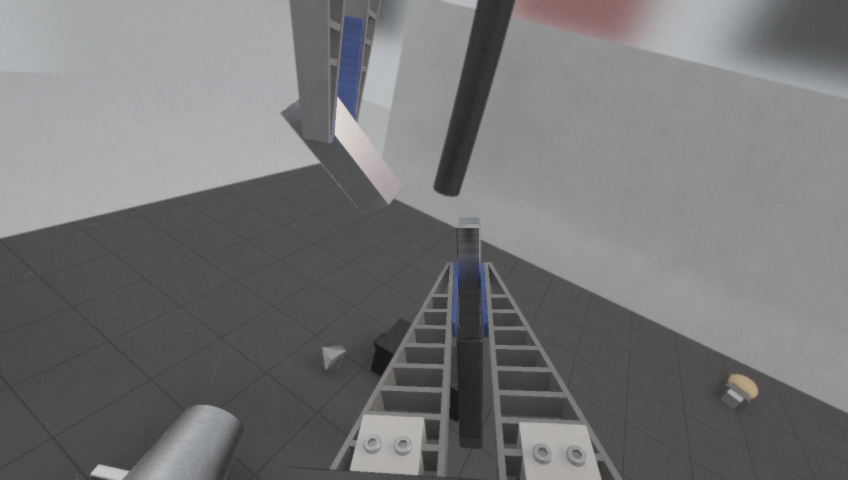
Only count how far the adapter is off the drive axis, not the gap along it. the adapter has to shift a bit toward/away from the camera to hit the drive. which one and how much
away, 8.8 mm
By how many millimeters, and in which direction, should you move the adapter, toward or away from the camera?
8.8 mm away from the camera
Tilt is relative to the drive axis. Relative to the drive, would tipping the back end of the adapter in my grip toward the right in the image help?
Yes
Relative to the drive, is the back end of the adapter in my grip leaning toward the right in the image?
No
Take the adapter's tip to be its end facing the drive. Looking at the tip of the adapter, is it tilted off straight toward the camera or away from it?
Away
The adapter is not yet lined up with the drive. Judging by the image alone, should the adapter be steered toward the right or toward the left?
Toward the right
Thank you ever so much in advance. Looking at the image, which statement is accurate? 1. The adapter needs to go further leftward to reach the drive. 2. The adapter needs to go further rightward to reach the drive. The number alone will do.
2
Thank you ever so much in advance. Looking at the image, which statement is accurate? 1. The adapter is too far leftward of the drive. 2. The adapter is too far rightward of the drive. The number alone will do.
1
